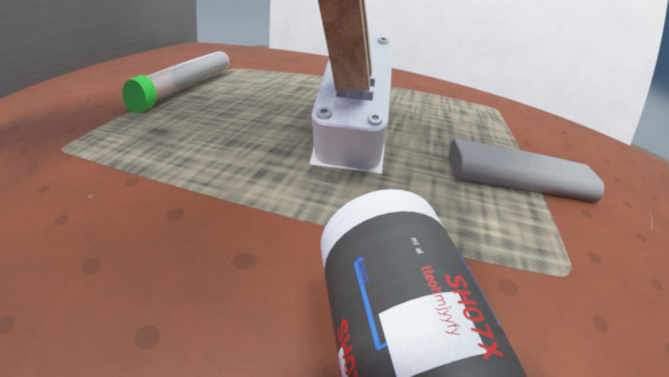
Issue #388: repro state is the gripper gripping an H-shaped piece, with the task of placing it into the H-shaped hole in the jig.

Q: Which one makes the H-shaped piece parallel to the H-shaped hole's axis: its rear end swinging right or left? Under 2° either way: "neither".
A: Right

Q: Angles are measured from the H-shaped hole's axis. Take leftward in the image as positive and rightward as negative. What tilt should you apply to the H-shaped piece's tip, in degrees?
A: 9°

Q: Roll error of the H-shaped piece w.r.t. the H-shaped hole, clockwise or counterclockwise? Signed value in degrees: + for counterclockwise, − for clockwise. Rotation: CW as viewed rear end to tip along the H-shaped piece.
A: 0

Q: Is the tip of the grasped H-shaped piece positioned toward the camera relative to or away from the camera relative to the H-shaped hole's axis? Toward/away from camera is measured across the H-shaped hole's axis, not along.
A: Toward
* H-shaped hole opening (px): [355, 86]
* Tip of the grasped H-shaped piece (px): [354, 81]
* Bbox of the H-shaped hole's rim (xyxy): [335, 74, 374, 100]
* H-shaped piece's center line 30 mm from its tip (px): [346, 22]
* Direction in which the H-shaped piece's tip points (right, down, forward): [0.15, 0.55, 0.82]
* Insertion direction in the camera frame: [0.00, 0.55, 0.84]

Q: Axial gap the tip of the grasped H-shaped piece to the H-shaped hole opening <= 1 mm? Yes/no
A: No
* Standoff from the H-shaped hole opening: 4.5 mm
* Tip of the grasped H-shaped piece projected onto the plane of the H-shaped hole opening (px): [354, 89]
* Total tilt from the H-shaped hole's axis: 9°
